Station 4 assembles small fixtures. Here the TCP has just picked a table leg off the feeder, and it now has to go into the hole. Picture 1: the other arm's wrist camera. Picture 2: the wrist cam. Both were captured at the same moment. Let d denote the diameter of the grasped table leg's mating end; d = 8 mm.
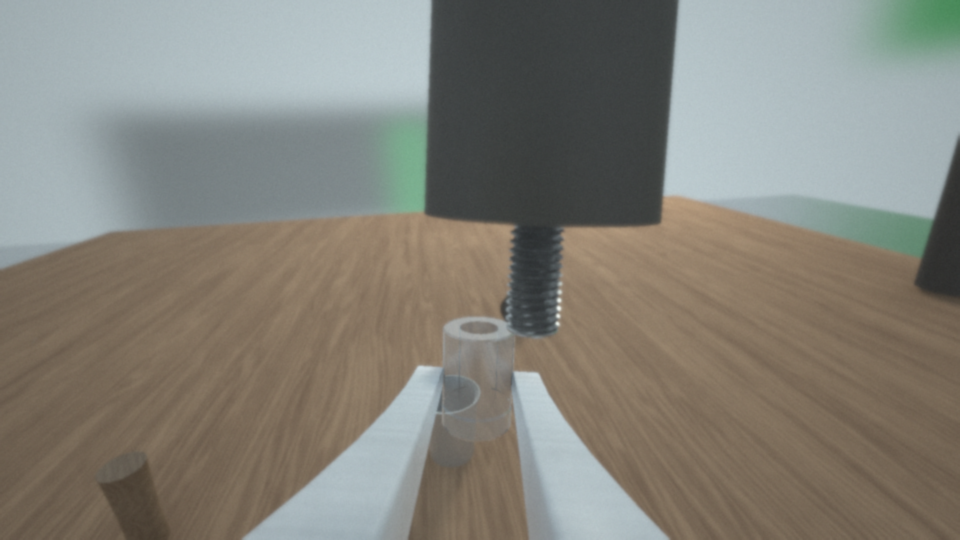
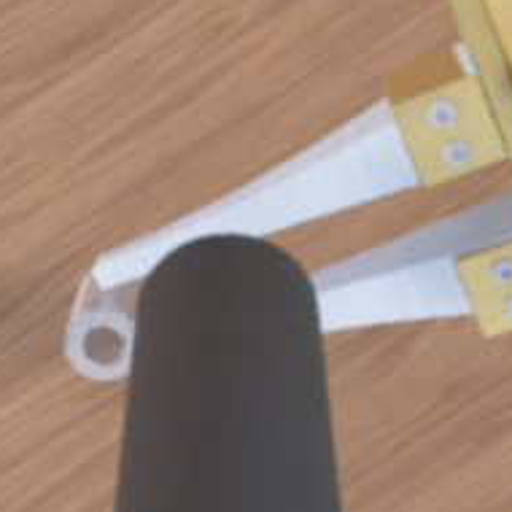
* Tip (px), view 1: (531, 329)
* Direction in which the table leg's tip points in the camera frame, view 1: [-0.03, 0.98, 0.19]
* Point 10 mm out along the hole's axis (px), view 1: (480, 284)
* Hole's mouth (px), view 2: (104, 345)
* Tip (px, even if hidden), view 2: (227, 277)
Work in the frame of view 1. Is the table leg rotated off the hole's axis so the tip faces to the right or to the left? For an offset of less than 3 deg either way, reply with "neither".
neither
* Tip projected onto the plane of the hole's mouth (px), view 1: (528, 396)
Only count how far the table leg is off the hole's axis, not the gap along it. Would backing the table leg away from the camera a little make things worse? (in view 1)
No
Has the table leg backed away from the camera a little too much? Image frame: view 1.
No
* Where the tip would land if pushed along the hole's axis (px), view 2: (227, 255)
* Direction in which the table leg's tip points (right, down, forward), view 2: [0.00, -0.30, 0.95]
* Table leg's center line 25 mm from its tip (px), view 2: (227, 339)
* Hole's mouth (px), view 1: (479, 327)
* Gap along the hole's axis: 10.8 mm
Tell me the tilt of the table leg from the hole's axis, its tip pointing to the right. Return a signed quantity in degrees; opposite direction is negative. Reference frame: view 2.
0
